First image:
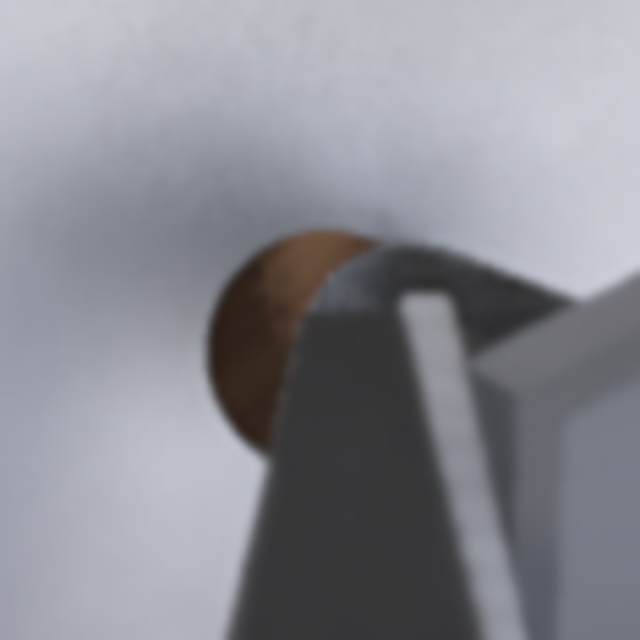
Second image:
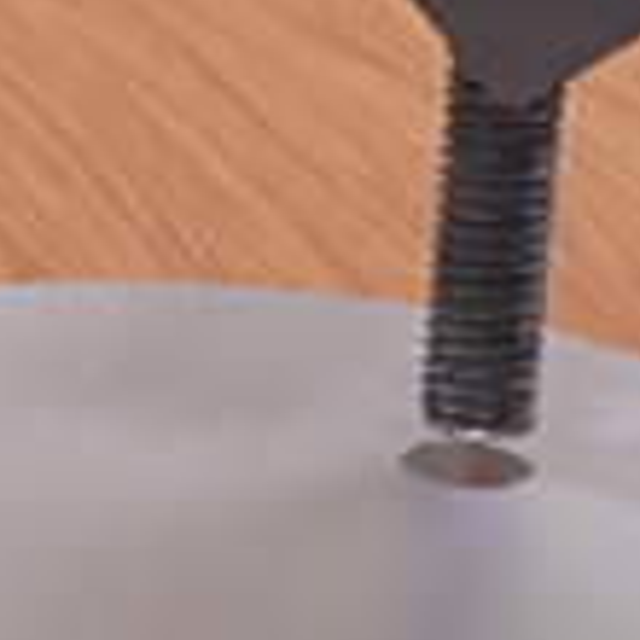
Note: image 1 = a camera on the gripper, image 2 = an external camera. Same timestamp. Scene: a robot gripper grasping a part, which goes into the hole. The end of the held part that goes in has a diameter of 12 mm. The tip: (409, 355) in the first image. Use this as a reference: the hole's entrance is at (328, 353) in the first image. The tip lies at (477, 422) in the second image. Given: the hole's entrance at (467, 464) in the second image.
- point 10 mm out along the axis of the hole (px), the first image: (368, 384)
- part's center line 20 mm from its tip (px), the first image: (513, 413)
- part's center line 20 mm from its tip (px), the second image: (494, 224)
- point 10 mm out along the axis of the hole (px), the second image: (477, 366)
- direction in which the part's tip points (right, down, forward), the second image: [-0.08, 0.97, 0.23]
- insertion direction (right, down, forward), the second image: [-0.09, 0.96, 0.25]
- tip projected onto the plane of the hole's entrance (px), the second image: (474, 452)
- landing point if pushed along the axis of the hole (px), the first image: (396, 346)
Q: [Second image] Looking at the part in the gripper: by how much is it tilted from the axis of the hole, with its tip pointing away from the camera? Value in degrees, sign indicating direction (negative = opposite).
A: -1
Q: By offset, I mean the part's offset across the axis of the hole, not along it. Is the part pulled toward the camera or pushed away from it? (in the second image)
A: pushed
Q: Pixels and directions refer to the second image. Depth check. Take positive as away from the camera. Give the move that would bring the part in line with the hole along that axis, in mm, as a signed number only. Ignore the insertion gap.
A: -3.5
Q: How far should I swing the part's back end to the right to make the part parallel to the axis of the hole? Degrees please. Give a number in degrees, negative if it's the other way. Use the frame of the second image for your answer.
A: +1
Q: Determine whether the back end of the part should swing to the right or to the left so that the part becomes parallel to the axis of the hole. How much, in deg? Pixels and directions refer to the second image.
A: 1° right
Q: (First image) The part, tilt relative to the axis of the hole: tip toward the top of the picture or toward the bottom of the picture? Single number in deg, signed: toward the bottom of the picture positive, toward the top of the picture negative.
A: +1
